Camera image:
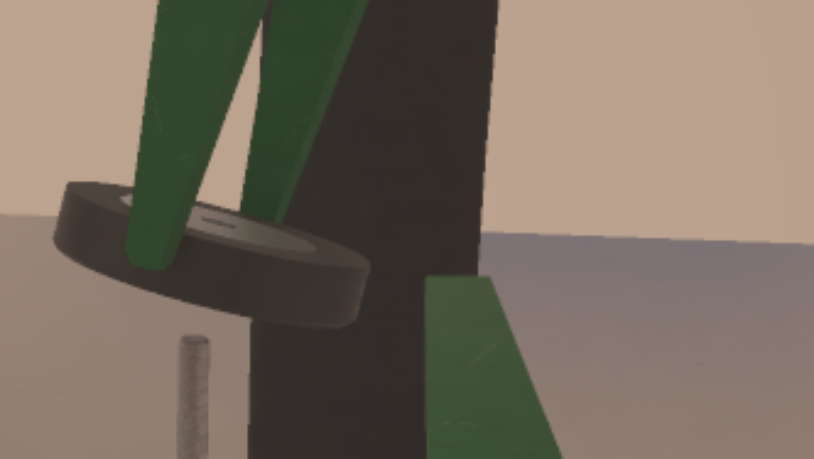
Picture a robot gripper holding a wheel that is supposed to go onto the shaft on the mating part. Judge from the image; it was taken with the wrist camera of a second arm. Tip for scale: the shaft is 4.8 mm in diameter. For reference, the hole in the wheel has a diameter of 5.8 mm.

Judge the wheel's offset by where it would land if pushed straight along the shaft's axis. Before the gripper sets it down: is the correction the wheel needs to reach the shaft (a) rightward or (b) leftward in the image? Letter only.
b
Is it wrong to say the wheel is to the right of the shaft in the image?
No
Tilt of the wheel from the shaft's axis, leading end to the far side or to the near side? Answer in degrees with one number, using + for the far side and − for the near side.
-4
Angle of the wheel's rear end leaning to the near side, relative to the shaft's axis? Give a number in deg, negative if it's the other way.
-4
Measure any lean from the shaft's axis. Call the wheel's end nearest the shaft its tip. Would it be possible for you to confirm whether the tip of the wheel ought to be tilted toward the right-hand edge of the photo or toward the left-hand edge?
It ought to be tilted toward the right-hand edge.
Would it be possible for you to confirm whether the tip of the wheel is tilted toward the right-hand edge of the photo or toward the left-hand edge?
It is tilted toward the left-hand edge.
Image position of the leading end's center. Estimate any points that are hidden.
[203, 281]
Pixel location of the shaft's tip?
[193, 337]
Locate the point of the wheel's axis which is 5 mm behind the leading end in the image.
[211, 249]
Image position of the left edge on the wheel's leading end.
[52, 242]
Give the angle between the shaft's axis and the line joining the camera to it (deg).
75°
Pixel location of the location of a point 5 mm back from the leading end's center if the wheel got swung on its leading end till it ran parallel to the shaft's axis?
[203, 249]
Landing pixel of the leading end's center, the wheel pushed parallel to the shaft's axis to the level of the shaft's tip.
[202, 339]
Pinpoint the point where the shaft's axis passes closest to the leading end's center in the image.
[194, 280]
